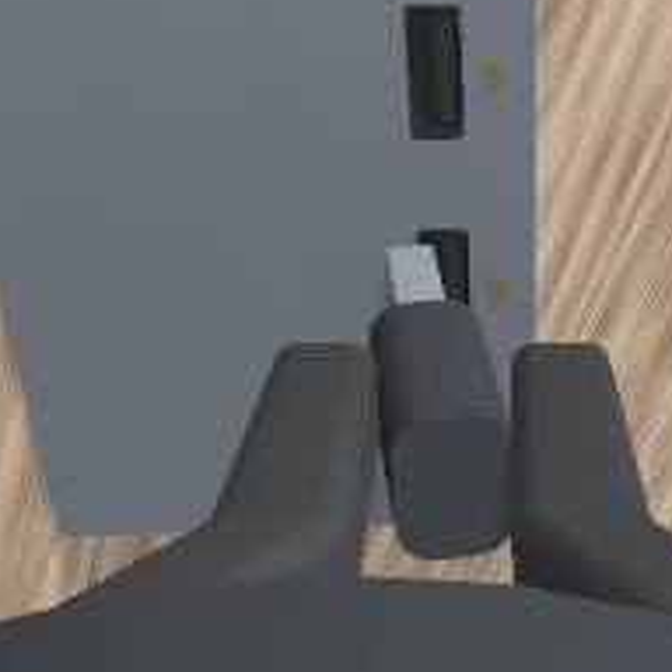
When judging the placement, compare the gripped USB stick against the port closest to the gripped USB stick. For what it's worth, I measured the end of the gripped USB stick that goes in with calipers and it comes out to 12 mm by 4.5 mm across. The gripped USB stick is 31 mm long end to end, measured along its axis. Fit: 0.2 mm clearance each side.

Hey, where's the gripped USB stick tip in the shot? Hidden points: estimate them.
(411, 300)
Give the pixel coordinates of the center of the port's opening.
(444, 286)
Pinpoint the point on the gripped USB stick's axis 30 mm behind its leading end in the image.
(453, 486)
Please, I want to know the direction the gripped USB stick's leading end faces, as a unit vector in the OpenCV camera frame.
[-0.22, -0.63, 0.75]
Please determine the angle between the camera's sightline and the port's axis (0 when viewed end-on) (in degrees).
31 deg
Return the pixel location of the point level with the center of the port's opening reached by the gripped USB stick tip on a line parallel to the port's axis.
(411, 289)
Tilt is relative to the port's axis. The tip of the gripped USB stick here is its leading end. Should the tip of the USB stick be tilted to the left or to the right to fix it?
The tip should be tilted to the right.
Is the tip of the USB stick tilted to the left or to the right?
The tip is tilted to the left.
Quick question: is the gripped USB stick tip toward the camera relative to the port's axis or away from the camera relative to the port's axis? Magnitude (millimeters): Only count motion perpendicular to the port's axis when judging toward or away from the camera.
Away, 0.4 mm
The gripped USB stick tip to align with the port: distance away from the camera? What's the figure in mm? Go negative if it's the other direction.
-0.4
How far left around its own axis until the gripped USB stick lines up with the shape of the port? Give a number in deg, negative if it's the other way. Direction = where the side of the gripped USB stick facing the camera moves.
0
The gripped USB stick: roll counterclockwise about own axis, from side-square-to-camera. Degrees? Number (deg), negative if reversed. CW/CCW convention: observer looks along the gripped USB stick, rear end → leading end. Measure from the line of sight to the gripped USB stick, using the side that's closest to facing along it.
-8
